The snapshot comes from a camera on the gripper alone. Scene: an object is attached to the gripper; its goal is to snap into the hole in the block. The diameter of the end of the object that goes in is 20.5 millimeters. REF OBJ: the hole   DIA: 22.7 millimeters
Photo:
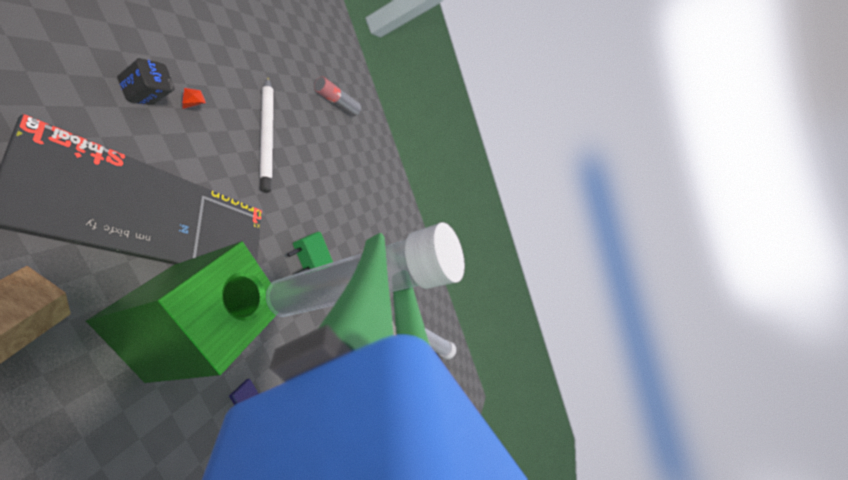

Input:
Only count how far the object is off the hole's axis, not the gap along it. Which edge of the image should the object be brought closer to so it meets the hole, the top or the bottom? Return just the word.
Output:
top

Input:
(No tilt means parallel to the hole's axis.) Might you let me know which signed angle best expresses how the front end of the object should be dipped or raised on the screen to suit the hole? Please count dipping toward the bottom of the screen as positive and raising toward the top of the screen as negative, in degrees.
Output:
-2°

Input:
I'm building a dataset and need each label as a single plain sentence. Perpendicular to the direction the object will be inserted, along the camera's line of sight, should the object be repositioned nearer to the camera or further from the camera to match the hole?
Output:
It should be repositioned nearer to the camera.

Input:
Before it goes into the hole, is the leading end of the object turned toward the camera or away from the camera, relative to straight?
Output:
away
